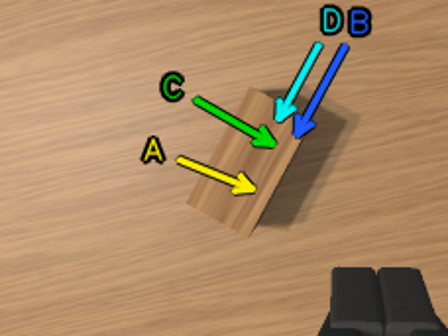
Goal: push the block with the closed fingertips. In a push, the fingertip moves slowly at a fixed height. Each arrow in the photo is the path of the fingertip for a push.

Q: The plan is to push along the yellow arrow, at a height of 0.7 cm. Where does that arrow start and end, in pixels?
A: From (179, 159) to (252, 189)

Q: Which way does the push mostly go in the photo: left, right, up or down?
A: right

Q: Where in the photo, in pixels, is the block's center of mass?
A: (253, 159)

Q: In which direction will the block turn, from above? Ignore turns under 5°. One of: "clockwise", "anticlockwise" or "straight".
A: anticlockwise
